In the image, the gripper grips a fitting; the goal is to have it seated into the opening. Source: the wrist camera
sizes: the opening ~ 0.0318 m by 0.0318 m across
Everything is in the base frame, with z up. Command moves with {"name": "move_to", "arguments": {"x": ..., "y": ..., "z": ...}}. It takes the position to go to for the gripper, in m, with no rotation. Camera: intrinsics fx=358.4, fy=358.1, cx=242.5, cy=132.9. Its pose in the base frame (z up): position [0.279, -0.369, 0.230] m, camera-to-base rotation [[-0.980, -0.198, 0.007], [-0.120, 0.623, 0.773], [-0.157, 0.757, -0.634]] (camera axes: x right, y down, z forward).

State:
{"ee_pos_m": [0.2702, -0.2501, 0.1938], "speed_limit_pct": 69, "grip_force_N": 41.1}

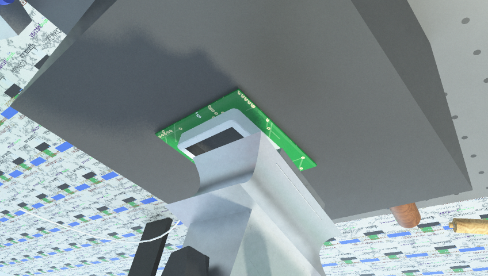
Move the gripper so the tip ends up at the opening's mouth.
{"name": "move_to", "arguments": {"x": 0.2901, "y": -0.2296, "z": 0.1700}}

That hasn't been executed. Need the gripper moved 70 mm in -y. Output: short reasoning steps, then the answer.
Now at [0.2702, -0.2501, 0.1938]
Move by [0.0000, -0.0700, 0.0000]
x: 0.2702 + 0.0000 = 0.2702
y: -0.2501 - 0.0700 = -0.3201
z: 0.1938 + 0.0000 = 0.1938
=> {"name": "move_to", "arguments": {"x": 0.2702, "y": -0.3201, "z": 0.1938}}
